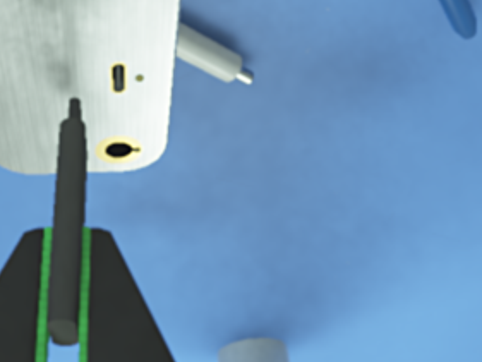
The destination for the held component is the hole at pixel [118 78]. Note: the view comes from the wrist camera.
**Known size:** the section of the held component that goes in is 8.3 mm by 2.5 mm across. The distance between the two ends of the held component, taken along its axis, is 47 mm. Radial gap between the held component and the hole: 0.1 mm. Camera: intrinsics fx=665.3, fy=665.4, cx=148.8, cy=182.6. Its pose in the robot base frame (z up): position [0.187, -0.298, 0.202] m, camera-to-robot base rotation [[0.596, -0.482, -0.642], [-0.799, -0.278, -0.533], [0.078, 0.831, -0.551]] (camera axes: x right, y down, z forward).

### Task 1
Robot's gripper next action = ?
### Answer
Swing the held component's tail end 4° right, pivoting on its leading end. Shift the held component 9 mm right and 5 mm towards the camera. Then guide it straight in.
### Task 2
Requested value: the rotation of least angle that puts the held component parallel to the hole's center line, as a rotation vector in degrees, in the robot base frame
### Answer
[2, 3, 0]
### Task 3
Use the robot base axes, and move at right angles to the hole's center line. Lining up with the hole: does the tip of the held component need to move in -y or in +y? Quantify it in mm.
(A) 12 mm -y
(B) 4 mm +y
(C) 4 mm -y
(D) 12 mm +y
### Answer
C
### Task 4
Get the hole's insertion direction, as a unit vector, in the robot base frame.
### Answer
[0.00, 0.00, -1.00]
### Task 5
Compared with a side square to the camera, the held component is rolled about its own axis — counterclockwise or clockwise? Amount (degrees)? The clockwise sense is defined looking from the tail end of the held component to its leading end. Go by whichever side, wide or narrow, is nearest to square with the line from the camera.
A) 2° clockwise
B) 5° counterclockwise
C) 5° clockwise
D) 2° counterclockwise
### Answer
B
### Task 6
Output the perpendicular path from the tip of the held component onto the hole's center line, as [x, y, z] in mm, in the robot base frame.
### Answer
[9.3, -4.3, 0.0]
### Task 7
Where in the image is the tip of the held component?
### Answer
(75, 109)
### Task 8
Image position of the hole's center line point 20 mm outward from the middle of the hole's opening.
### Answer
(124, 160)
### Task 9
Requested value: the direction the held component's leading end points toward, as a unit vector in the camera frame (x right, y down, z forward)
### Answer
[-0.02, -0.84, 0.54]
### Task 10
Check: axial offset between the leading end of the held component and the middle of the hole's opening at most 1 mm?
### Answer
No
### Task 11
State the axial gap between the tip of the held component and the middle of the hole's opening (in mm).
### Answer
3
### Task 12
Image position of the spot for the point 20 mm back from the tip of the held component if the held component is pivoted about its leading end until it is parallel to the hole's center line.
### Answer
(77, 193)
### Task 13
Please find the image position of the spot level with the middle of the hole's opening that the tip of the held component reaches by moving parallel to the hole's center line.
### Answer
(75, 97)
